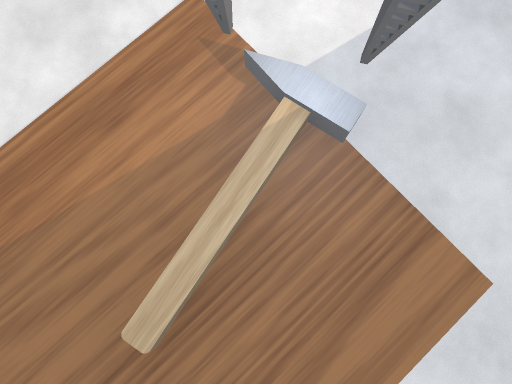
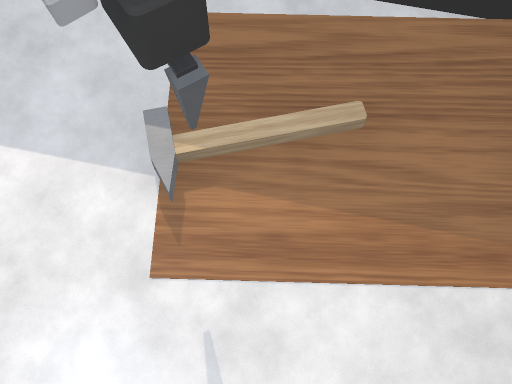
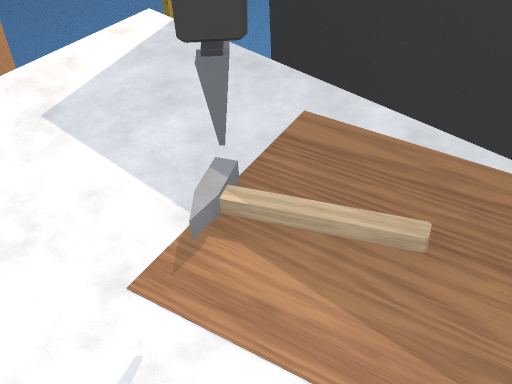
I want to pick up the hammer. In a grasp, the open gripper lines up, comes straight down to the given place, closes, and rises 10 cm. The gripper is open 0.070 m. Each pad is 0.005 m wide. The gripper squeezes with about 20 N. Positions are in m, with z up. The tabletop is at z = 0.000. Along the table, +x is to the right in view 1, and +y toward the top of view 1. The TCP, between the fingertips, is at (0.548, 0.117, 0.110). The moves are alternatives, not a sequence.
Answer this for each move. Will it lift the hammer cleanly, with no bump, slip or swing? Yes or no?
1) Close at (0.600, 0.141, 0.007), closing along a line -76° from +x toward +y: No
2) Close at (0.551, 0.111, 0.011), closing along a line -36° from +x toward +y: Yes
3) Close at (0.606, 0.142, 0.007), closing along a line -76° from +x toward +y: No
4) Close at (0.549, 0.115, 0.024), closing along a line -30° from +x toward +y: No
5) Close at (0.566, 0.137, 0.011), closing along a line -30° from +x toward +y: No
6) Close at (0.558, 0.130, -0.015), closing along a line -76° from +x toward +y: No
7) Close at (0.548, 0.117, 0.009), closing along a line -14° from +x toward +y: No
